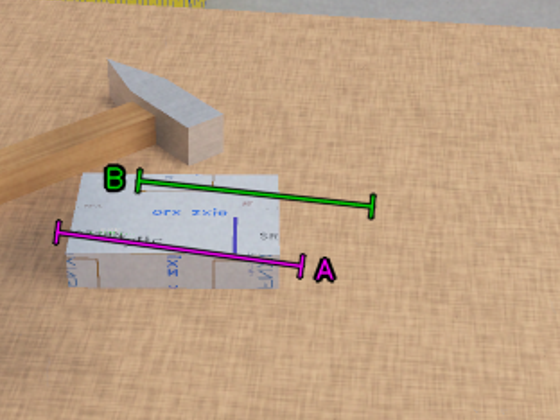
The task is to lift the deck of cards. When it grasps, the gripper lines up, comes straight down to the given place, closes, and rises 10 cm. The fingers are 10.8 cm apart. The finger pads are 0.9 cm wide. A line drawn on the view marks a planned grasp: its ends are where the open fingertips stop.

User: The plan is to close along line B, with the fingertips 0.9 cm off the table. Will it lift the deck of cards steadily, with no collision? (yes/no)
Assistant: no
